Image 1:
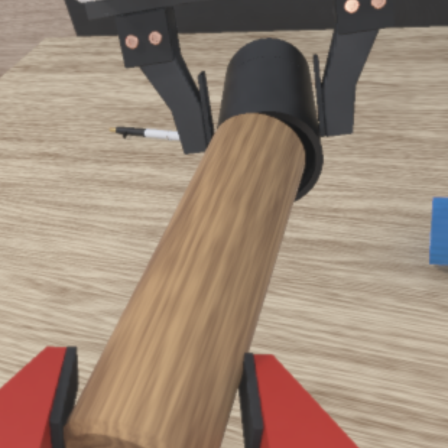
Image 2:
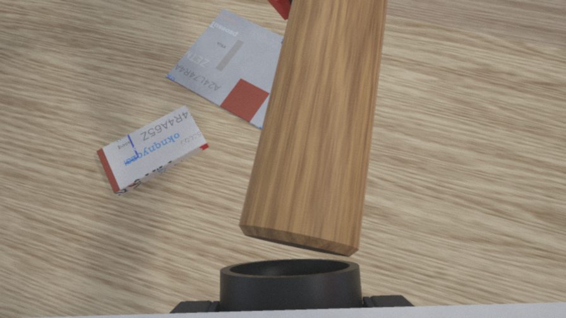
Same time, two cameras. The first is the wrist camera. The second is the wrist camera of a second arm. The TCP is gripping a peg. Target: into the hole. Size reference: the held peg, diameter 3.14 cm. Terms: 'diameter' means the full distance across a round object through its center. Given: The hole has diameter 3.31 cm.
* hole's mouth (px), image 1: [267, 162]
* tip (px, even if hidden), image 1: [258, 151]
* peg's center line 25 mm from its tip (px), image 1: [239, 198]
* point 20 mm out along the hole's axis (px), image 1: [267, 193]
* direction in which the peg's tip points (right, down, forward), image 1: [0.30, -0.65, 0.69]
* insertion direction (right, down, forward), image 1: [0.10, -0.57, 0.81]
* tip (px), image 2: [296, 245]
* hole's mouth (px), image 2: [289, 266]
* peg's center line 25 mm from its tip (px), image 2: [312, 156]
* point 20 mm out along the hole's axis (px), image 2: [286, 194]
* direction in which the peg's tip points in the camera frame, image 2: [-0.20, 0.93, -0.31]
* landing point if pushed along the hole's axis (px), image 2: [297, 269]
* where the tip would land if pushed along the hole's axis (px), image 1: [258, 143]

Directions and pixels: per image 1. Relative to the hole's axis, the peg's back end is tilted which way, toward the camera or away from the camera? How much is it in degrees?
7° away

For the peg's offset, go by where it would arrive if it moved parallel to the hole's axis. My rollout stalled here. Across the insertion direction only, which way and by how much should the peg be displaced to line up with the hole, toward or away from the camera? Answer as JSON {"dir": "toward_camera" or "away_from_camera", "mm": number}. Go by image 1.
{"dir": "away_from_camera", "mm": 7.2}

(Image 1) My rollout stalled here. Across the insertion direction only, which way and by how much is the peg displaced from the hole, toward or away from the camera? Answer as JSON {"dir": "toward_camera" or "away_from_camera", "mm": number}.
{"dir": "toward_camera", "mm": 7.2}

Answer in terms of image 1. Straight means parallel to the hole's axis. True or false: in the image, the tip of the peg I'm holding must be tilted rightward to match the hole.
False

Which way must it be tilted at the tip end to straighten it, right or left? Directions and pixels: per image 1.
left

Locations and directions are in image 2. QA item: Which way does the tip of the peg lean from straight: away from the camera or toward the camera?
The tip leans 6° toward the camera.

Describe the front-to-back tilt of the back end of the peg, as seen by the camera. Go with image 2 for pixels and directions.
Leaning away from the camera
